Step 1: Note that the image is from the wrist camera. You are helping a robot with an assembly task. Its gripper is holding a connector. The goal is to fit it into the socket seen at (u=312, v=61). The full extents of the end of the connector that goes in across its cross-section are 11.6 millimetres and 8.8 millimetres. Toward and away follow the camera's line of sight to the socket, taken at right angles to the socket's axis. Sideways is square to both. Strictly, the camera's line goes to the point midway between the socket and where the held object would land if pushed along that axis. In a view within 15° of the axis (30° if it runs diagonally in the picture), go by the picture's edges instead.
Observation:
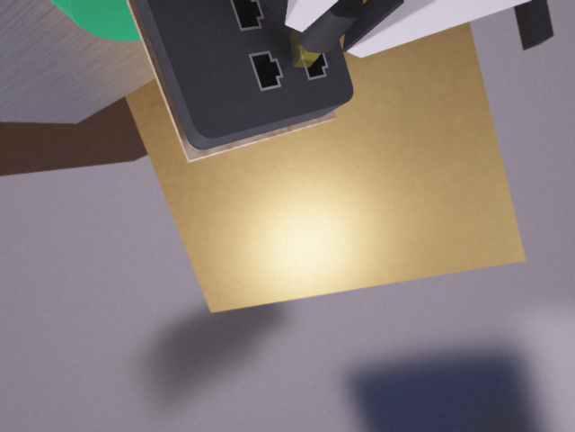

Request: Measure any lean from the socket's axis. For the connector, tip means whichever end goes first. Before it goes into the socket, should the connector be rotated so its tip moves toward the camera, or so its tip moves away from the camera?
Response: It should be rotated so its tip moves toward the camera.

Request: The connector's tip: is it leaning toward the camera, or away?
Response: away

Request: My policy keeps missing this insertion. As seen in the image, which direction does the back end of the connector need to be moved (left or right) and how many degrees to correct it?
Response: Right, 3 degrees

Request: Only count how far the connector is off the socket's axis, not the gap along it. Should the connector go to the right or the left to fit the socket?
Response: It should go to the right.

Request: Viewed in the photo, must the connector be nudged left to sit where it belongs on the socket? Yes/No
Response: No

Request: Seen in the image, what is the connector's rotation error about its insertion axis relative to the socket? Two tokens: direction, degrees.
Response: clockwise 14

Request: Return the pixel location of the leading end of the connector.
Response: (299, 52)

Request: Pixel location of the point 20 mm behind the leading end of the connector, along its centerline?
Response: (320, 23)

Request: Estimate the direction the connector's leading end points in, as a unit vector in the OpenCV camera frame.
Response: [-0.31, -0.02, 0.95]

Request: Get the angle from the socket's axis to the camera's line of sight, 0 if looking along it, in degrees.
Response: 38

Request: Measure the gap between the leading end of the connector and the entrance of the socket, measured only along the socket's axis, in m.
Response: 0.0038

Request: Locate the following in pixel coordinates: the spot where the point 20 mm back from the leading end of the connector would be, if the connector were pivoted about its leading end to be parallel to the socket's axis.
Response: (325, 23)

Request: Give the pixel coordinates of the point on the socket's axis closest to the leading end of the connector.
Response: (316, 57)

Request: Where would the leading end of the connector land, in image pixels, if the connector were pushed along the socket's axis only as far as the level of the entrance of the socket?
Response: (295, 57)
